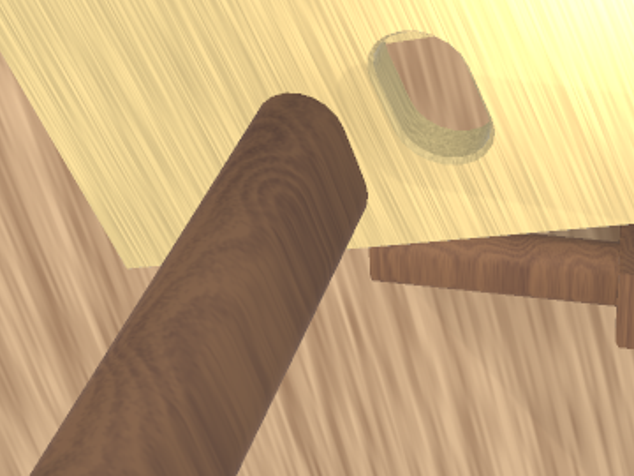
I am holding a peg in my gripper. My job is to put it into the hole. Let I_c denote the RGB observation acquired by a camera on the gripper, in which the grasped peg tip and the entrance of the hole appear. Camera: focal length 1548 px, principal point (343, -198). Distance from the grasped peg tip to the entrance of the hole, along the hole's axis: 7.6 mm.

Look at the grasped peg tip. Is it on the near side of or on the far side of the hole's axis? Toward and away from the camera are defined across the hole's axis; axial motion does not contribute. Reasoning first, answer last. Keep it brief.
Tip at (313, 156), hole at (430, 99)
Gap along the axis ≈ 7.6 mm
Pushed straight in, it lands at (333, 112)
Its miss has a component of 50.6 px to the far side
Scale that way ≈ 6.38 px/mm
Offset = 50.6 / 6.38 = 7.9 mm
Answer: far side
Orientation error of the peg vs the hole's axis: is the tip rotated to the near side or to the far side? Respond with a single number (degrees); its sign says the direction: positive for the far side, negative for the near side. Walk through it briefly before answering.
Tip at (313, 156)
30 mm back along its center line: (207, 348)
If it were straight, that would be at (219, 368)
The difference has a component of 12.7 px to the near side
At about 6.49 px/mm, that's 12.7 / 6.49 = 2.0 mm
Its back end leans asin(2.0 / 30) = 4° that way, so its tip points to the far side
Answer: 4
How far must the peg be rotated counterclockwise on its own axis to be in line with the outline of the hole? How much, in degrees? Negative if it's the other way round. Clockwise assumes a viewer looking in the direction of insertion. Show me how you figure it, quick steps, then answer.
Across its tip, its midline runs from (275, 160) to (352, 153)
Matched to the hole, that would run from (275, 161) to (351, 152)
So it's rolled about 1° clockwise
Answer: 1
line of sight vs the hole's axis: 43 degrees
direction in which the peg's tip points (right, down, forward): [0.32, -0.42, 0.85]
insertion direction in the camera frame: [0.29, -0.49, 0.82]
